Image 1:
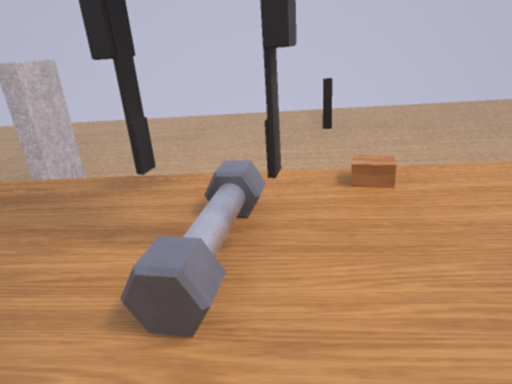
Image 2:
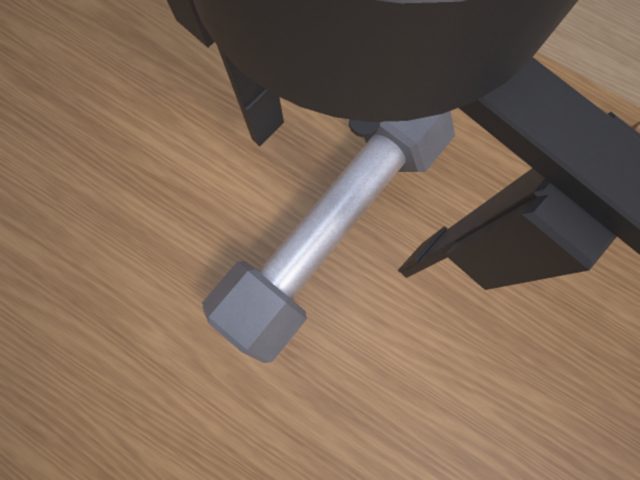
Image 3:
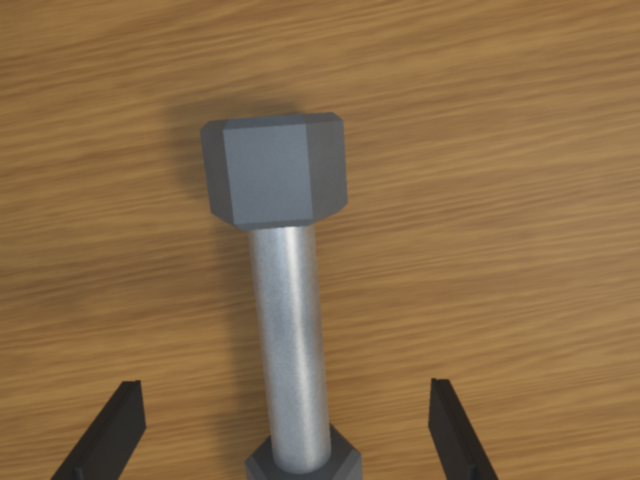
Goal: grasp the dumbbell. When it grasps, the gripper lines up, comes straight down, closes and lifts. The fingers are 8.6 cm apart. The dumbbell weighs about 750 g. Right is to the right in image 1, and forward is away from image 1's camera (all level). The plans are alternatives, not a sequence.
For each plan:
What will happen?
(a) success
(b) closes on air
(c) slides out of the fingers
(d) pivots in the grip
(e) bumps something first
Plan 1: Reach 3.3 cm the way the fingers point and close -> c
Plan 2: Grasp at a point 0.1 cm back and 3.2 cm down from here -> c
